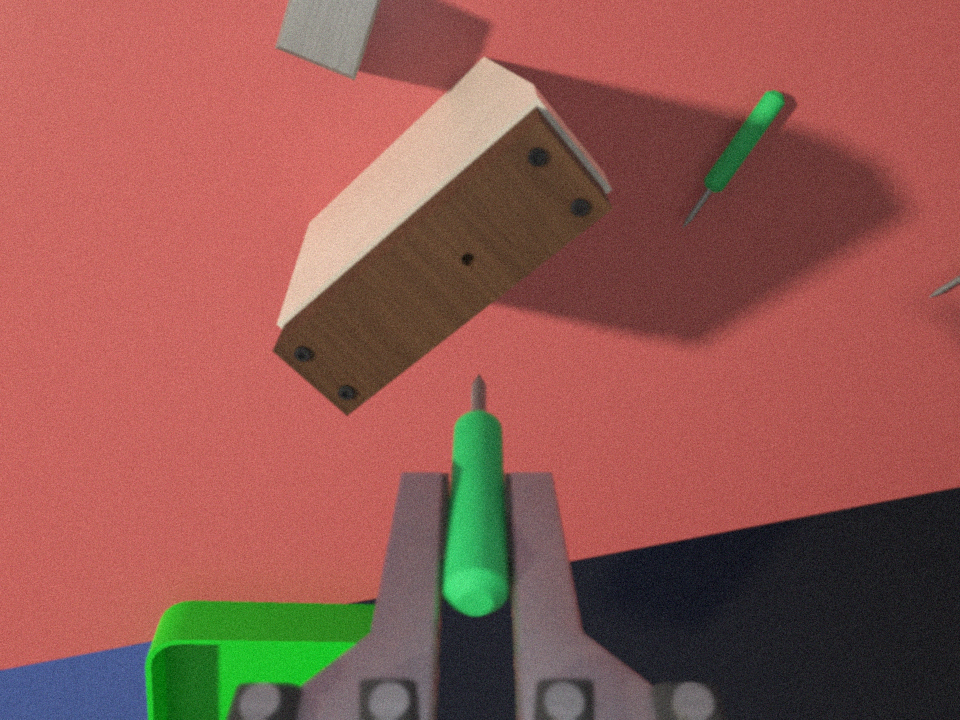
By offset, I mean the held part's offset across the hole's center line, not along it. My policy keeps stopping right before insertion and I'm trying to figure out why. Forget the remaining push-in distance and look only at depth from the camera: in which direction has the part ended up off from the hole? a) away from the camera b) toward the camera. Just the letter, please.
a

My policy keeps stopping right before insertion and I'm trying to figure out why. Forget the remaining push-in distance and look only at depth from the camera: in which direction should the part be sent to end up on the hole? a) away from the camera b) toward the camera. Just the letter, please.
b

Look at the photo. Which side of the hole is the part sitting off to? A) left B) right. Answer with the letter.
B

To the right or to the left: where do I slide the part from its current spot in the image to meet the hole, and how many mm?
To the left, 2.7 mm
